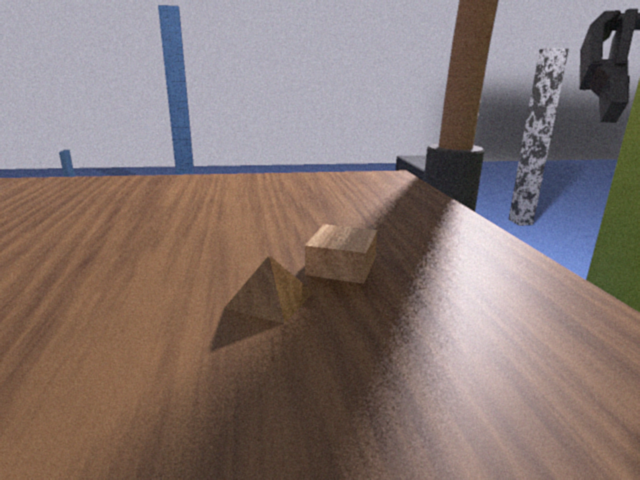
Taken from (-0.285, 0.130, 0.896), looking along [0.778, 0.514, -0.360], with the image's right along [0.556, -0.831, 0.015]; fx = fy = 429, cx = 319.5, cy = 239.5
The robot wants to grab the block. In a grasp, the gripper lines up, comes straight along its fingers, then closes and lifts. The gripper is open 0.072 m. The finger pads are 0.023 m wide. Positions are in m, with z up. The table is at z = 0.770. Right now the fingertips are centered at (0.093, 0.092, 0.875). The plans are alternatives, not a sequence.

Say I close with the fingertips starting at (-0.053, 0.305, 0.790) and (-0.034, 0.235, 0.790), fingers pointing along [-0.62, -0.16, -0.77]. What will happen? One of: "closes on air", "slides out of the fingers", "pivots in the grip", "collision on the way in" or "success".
success

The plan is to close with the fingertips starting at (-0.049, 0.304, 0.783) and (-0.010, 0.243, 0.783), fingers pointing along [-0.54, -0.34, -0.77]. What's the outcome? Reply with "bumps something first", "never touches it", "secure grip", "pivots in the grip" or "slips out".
secure grip

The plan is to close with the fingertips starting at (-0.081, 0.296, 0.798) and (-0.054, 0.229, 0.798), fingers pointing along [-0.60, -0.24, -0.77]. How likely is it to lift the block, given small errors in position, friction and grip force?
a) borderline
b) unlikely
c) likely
b
